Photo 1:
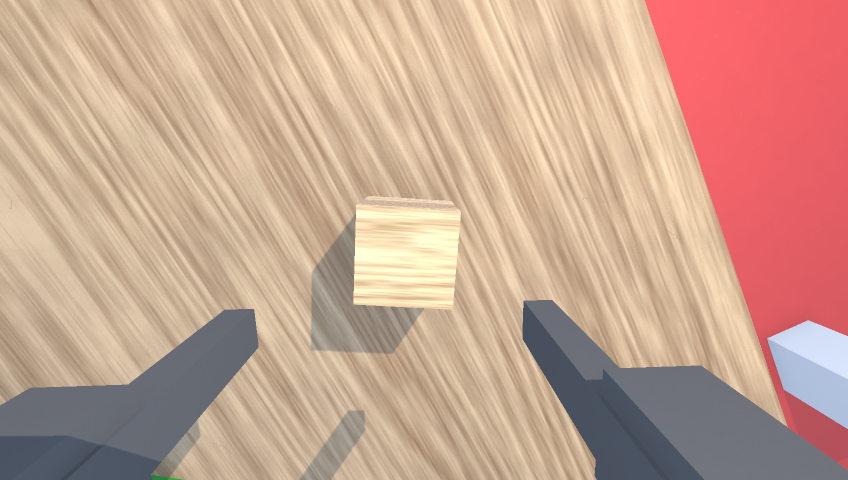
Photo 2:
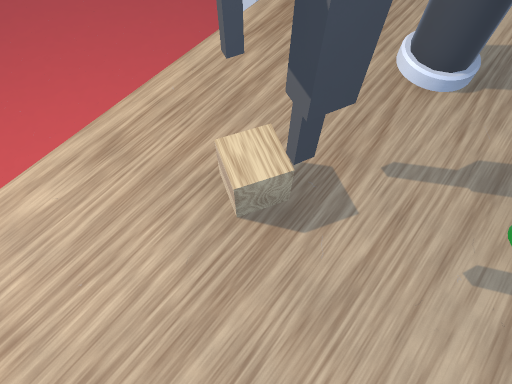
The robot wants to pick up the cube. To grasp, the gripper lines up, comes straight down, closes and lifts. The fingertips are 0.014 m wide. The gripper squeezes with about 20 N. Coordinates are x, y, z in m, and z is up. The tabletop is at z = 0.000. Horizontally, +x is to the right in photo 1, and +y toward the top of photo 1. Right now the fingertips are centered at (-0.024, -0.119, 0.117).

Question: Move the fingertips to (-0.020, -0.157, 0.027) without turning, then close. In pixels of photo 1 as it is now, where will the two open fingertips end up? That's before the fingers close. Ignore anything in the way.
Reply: (331, 322) and (483, 317)

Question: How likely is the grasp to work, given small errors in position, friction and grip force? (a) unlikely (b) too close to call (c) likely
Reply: a

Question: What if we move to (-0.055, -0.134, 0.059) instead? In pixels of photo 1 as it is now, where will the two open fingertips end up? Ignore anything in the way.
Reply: (245, 304) and (427, 299)

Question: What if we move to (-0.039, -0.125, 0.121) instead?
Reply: (208, 348) and (480, 340)

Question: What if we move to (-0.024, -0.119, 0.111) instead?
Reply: (263, 320) and (517, 312)

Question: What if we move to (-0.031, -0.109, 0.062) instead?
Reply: (286, 258) and (475, 253)
